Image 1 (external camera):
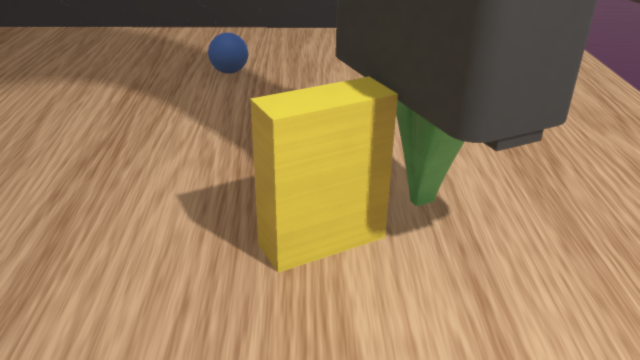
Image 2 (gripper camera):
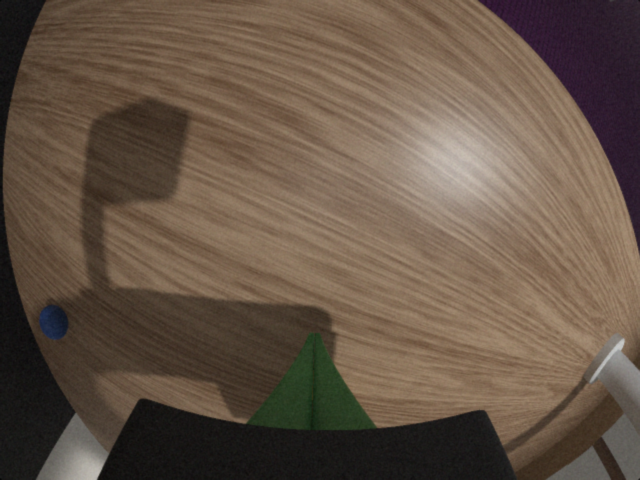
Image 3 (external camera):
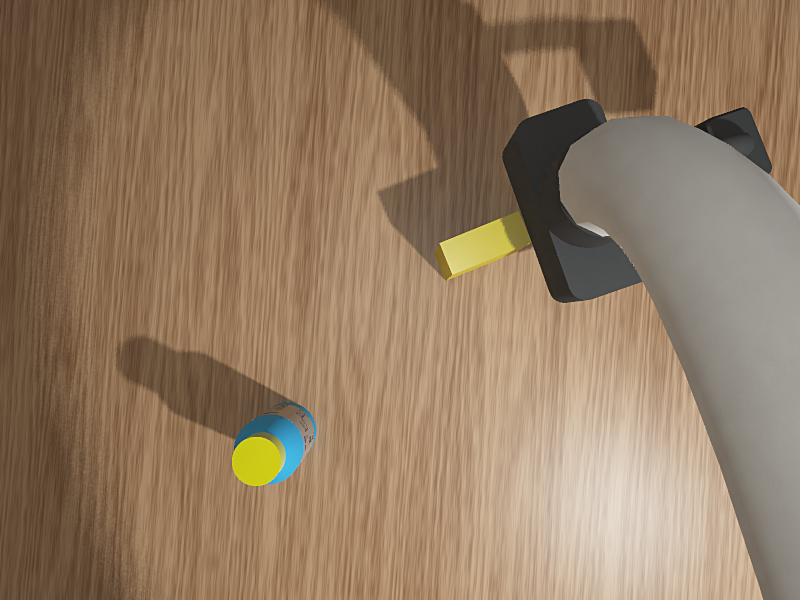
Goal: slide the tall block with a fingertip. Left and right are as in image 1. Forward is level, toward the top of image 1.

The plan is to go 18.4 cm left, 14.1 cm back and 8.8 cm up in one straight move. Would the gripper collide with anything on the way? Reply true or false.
true
